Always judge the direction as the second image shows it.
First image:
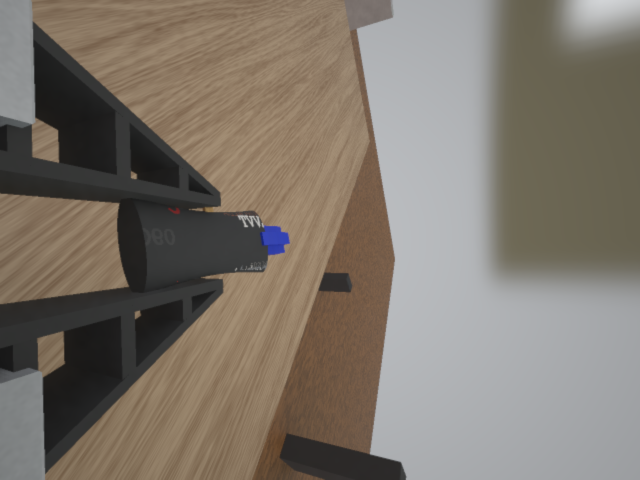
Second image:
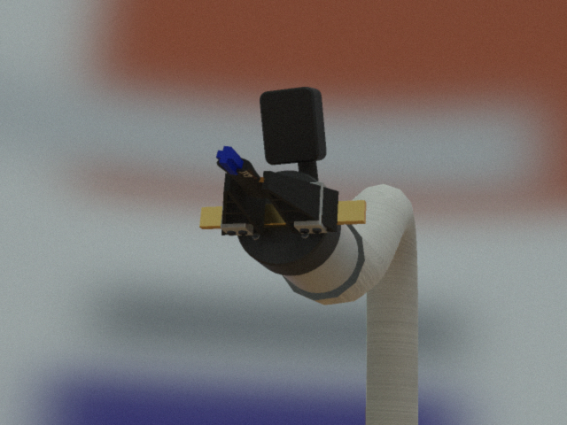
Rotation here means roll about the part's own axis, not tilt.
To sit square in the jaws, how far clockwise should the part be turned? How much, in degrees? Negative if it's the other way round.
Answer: -10
